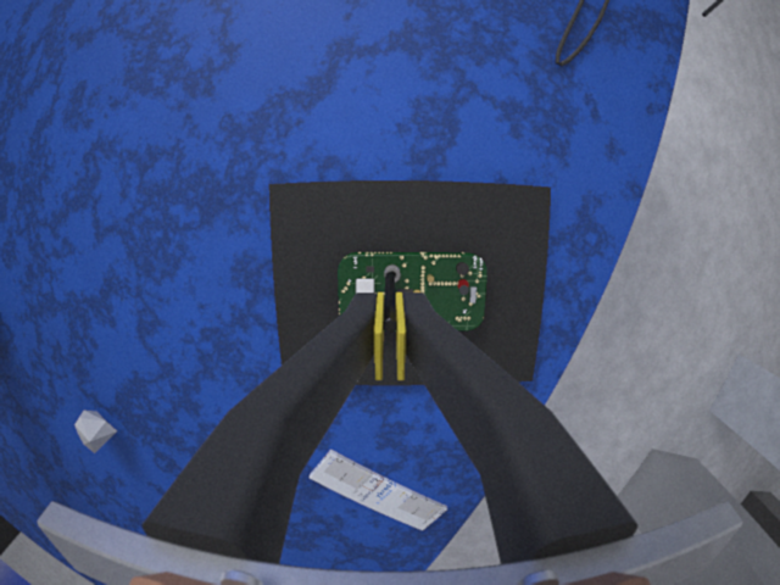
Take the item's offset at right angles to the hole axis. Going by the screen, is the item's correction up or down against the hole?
The correction is down on the screen.
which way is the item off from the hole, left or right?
left
